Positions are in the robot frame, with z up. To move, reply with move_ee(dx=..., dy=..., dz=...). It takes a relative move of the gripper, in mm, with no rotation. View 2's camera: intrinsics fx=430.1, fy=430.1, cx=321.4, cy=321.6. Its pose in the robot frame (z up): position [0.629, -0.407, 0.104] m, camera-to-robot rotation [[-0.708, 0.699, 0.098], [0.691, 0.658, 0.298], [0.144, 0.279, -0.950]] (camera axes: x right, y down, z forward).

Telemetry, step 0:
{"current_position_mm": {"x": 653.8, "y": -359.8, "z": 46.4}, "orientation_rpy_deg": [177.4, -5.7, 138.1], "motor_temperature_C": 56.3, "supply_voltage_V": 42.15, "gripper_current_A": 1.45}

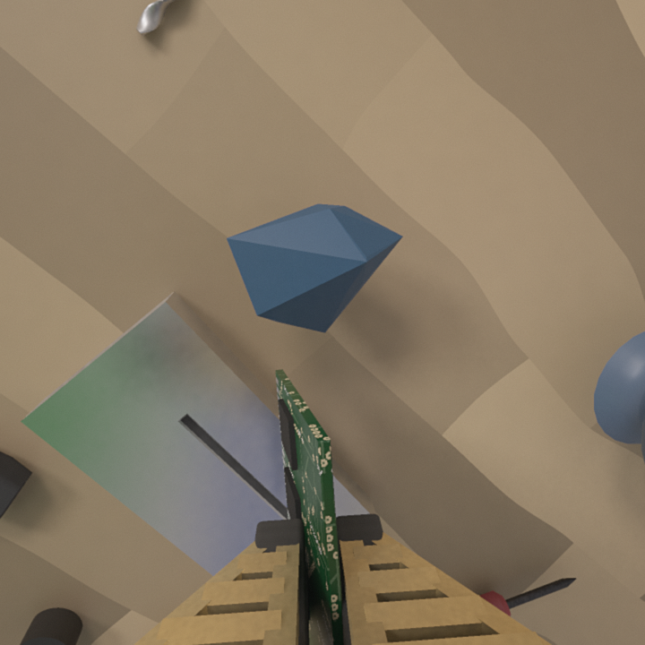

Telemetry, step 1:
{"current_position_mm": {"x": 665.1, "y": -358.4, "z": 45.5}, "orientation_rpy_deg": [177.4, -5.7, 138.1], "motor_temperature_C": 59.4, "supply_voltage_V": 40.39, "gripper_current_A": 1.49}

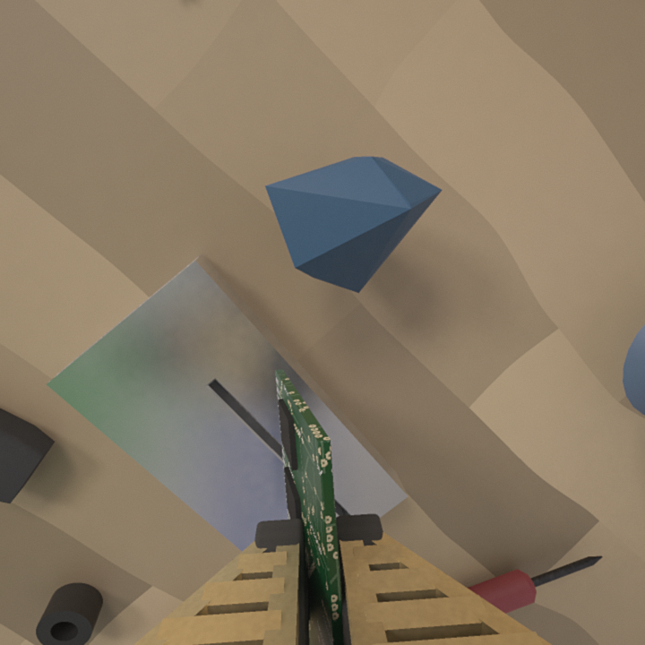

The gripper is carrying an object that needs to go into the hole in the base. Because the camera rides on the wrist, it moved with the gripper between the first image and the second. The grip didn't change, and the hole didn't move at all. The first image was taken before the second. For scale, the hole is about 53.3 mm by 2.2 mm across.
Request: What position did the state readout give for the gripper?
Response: {"x": 665.1, "y": -358.4, "z": 45.5}
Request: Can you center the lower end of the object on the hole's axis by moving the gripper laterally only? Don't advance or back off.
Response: move_ee(dx=0.0, dy=0.0, dz=0.0)
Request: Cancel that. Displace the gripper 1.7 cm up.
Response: move_ee(dx=0.0, dy=0.0, dz=17.0)
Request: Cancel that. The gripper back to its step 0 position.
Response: move_ee(dx=-11.3, dy=-1.4, dz=0.9)
